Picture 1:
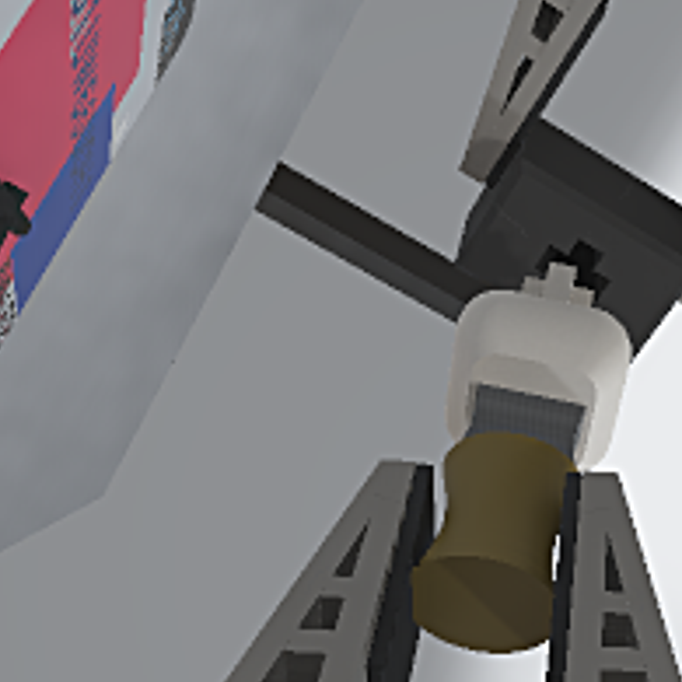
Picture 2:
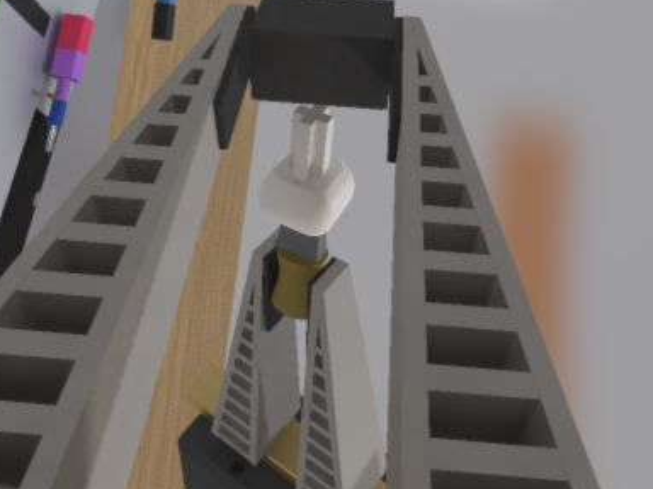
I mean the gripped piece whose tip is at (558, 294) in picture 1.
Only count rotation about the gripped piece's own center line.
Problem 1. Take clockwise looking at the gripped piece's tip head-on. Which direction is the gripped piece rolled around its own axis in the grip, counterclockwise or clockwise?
Counterclockwise
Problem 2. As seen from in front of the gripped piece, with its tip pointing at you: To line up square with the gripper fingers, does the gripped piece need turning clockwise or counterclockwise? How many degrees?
Clockwise, 8 degrees
